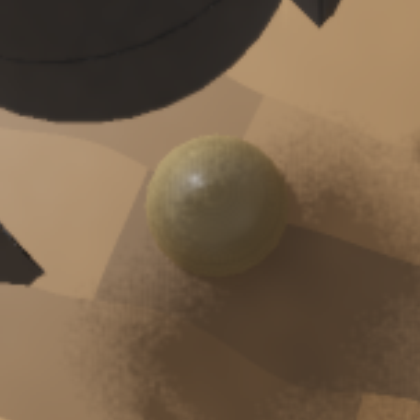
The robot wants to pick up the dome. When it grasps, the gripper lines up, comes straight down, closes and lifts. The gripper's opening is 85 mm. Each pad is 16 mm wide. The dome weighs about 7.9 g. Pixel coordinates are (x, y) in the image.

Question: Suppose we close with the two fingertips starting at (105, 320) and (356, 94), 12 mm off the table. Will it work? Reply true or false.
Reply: false
